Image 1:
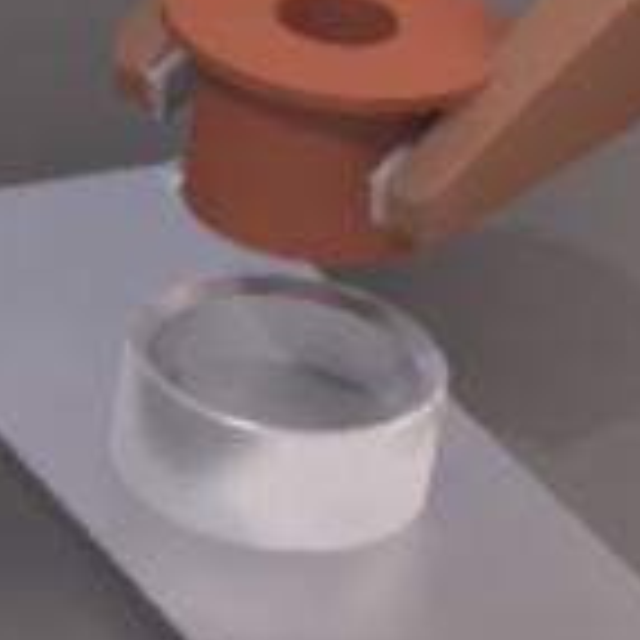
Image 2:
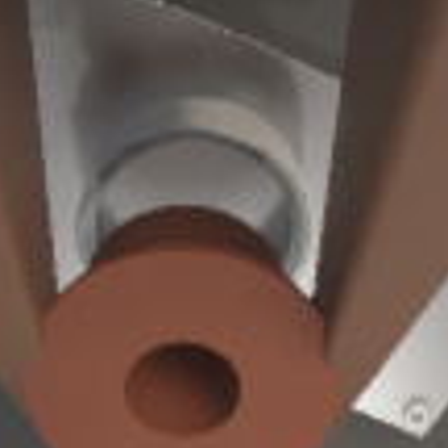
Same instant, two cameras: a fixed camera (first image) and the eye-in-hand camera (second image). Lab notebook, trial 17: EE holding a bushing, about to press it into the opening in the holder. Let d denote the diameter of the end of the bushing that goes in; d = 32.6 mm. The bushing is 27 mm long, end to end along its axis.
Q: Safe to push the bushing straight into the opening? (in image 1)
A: Yes. It's lined up and straight, so slide it straight in.

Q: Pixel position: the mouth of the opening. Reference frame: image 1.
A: (288, 350)

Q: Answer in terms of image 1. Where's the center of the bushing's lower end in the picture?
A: (305, 202)

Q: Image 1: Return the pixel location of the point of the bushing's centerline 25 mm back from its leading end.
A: (334, 28)

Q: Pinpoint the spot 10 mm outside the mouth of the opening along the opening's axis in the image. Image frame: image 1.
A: (299, 284)

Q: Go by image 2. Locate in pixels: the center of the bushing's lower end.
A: (185, 295)

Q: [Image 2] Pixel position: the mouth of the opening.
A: (193, 237)

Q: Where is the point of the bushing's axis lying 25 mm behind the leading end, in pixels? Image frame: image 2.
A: (183, 384)

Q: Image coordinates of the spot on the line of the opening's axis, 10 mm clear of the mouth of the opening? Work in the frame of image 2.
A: (193, 263)

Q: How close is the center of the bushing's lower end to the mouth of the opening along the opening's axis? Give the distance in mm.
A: 22 mm

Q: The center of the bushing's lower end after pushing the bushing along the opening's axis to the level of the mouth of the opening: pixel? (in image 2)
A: (186, 236)

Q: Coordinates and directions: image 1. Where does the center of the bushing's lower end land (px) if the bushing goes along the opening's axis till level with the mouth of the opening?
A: (281, 346)
